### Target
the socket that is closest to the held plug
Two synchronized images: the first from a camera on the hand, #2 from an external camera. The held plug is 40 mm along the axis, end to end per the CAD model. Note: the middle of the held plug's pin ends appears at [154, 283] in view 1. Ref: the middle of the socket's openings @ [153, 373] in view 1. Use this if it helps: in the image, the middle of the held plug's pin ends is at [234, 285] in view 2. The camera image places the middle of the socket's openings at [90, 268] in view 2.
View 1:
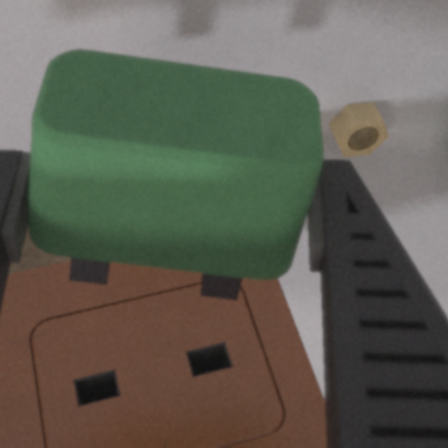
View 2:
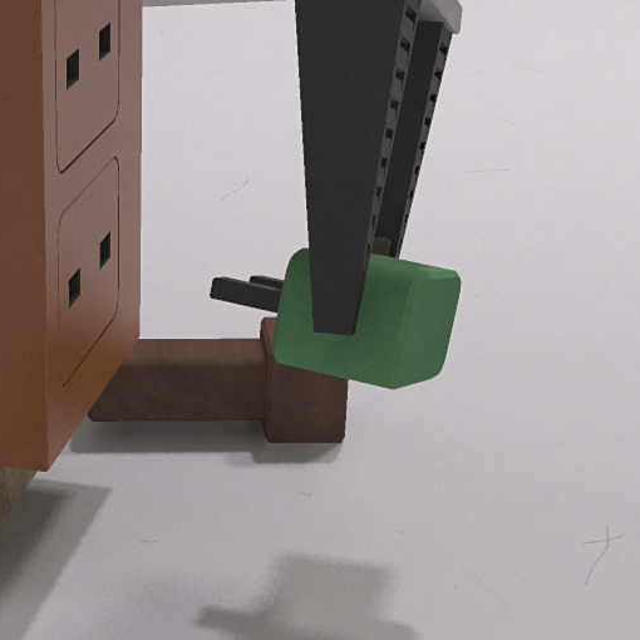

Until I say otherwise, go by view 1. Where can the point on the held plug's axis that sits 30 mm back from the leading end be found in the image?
[175, 152]
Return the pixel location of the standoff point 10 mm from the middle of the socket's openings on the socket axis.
[151, 346]
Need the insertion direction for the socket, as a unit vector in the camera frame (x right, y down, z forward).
[-0.01, 0.72, 0.70]
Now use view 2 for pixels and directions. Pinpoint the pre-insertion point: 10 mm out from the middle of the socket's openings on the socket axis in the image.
[139, 273]
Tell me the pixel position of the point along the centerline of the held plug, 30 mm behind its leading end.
[382, 318]
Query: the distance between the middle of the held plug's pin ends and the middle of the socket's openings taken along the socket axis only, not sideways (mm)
29.6 mm
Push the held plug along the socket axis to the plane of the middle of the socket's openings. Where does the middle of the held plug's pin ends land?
[87, 271]
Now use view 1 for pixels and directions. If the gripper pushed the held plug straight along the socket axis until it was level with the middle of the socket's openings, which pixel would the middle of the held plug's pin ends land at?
[162, 371]
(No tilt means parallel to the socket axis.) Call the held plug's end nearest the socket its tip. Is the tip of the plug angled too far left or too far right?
Too far left
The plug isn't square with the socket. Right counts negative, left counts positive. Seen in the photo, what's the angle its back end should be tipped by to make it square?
9°
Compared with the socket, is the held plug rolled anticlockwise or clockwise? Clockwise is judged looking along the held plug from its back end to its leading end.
Clockwise
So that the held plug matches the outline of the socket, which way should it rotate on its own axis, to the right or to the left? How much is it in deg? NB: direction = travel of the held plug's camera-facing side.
Right, 18 deg
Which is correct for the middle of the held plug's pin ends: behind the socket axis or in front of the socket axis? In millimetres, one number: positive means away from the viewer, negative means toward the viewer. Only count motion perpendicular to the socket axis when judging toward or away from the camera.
0.2
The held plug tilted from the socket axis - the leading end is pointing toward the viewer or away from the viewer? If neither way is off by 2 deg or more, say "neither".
Toward
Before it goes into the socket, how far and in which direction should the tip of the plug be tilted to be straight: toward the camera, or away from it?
5° away from the camera
